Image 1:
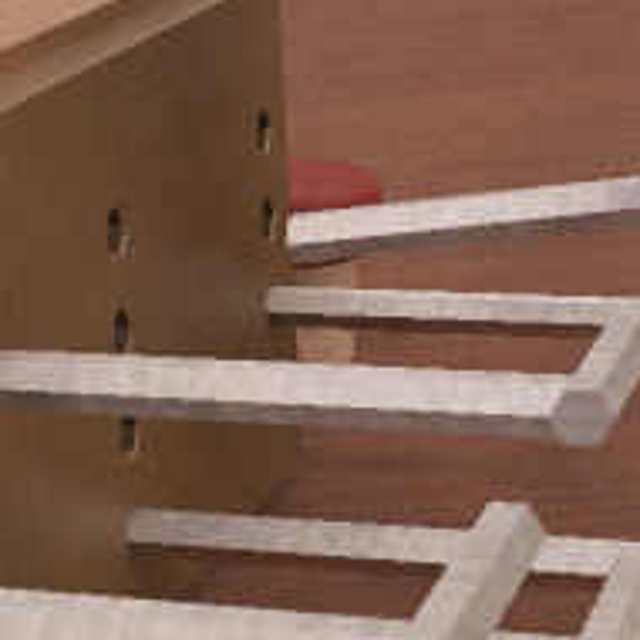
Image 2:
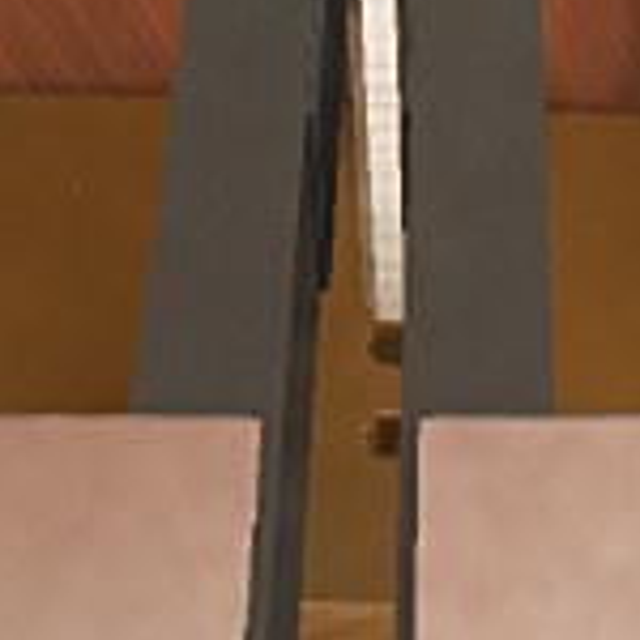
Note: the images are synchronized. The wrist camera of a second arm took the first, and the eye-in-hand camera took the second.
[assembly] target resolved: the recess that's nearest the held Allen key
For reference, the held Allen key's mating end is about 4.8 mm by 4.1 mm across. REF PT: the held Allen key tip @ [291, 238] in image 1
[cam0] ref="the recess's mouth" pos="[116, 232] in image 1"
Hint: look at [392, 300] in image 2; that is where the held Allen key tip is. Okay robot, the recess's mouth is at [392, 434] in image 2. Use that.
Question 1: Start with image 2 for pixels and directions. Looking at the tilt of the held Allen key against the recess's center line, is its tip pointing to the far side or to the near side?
far side

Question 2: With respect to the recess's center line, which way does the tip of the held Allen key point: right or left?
right

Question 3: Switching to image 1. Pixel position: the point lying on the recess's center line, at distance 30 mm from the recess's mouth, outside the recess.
[419, 240]

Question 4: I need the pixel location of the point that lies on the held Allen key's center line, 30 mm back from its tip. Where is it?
[609, 205]

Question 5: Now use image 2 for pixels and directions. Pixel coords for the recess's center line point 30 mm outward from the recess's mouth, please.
[404, 200]

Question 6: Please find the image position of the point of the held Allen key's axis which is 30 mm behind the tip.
[382, 72]

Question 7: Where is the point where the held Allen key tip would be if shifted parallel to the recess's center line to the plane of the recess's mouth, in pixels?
[386, 431]

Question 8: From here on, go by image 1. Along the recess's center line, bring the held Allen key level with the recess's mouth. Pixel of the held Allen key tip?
[118, 234]
